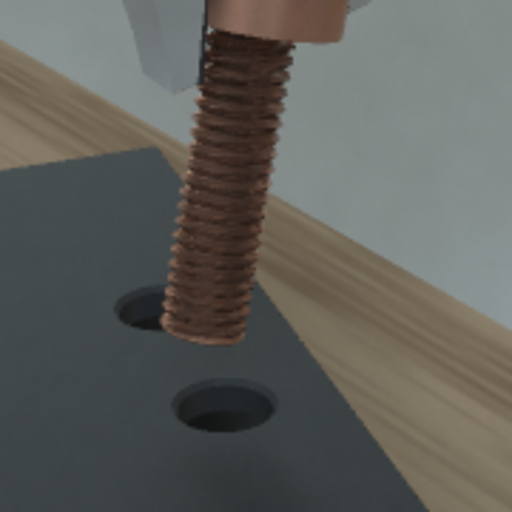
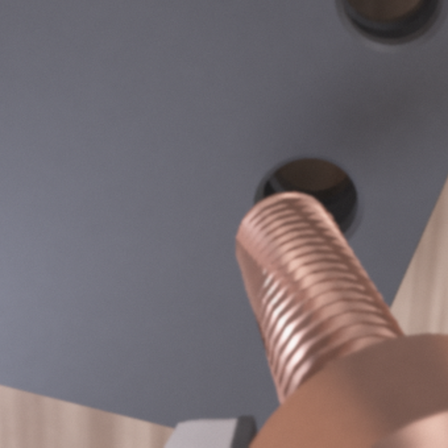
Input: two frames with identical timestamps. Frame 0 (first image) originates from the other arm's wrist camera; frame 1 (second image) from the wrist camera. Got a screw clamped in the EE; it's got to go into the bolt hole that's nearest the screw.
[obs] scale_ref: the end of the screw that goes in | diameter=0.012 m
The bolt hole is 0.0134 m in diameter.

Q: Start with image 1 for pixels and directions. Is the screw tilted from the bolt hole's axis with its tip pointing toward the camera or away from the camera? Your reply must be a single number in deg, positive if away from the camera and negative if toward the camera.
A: -10.6
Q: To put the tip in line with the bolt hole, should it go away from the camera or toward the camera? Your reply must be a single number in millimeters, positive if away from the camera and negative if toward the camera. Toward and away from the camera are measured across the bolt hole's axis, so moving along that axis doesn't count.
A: 0.3
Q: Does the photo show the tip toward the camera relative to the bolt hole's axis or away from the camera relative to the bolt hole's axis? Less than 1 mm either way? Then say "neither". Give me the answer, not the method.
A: neither
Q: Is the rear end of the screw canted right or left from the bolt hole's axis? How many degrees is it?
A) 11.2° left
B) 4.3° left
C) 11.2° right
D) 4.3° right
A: C
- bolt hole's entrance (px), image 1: [224, 404]
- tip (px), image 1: [202, 331]
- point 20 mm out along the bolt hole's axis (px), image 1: [221, 272]
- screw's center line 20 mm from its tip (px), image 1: [226, 184]
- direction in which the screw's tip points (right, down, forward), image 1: [-0.16, 0.86, 0.48]
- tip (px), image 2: [284, 236]
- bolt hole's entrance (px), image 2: [309, 206]
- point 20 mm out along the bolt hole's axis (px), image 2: [301, 284]
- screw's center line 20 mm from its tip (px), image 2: [325, 326]
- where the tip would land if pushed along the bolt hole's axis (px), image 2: [291, 196]
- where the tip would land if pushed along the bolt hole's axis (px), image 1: [204, 406]
